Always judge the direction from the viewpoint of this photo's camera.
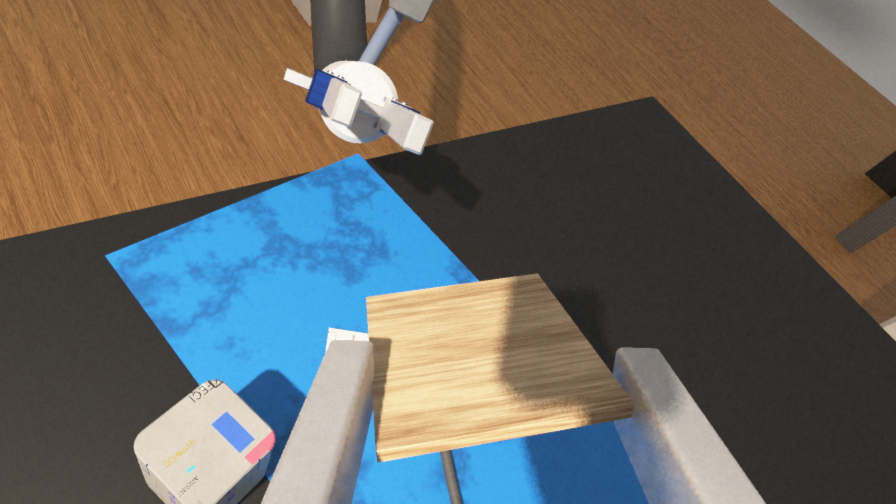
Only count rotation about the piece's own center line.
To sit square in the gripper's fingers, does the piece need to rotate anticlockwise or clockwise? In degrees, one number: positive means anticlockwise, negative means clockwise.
-5
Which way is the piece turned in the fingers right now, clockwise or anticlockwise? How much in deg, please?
Anticlockwise, 5°
